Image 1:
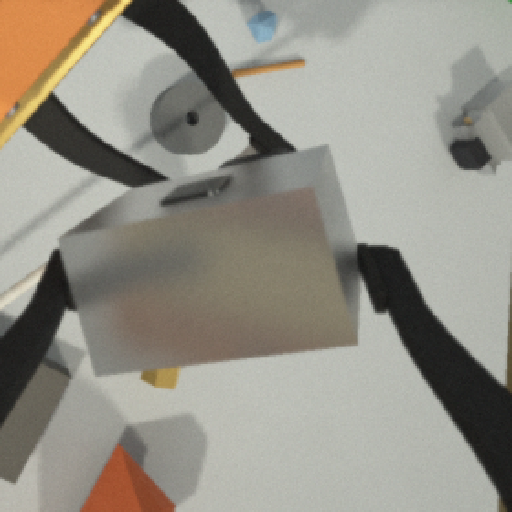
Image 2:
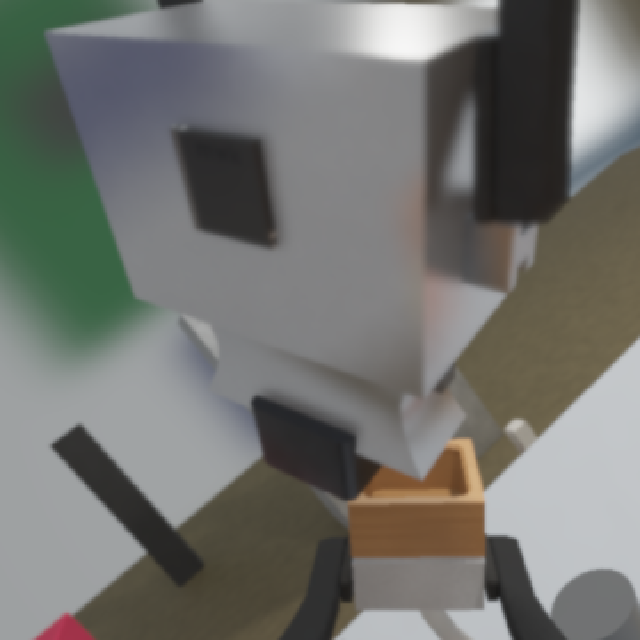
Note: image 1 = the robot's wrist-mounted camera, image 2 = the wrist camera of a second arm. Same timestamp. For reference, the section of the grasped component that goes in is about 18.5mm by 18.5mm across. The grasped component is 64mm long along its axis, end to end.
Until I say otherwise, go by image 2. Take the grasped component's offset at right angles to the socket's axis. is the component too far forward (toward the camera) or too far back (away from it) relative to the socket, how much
too far forward, 11.2 mm
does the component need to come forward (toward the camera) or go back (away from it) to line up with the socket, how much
back, 11.2 mm
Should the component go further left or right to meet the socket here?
right
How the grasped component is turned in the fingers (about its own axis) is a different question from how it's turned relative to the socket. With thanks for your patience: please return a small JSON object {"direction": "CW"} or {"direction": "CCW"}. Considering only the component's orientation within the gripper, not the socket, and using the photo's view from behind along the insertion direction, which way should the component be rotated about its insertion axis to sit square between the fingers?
{"direction": "CW"}
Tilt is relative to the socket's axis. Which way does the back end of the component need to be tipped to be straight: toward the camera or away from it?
The back end needs to be tipped away from the camera.
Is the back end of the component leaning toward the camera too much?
Yes
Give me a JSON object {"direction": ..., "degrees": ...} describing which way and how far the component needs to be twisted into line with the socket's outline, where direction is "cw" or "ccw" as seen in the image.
{"direction": "ccw", "degrees": 29}
